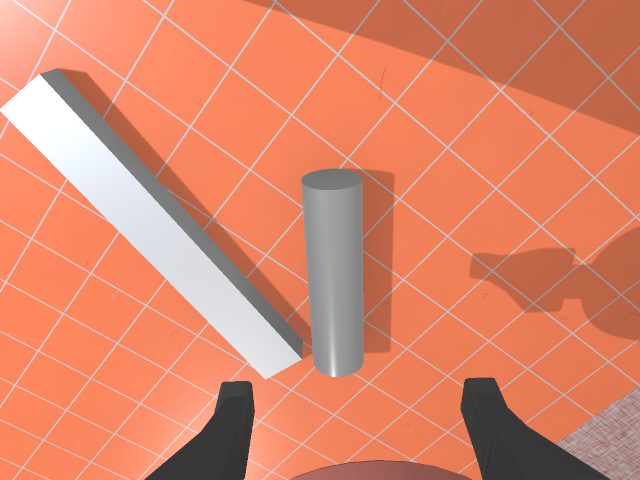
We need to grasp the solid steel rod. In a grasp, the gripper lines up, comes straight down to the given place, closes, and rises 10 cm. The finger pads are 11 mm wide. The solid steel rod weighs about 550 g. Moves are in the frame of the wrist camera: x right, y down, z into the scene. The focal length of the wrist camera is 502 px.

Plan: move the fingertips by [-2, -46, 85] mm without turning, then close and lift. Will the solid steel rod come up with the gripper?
No.

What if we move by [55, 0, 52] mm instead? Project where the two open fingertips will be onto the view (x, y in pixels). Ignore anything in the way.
[404, 357] and [560, 354]

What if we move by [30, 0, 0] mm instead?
[352, 397] and [560, 394]
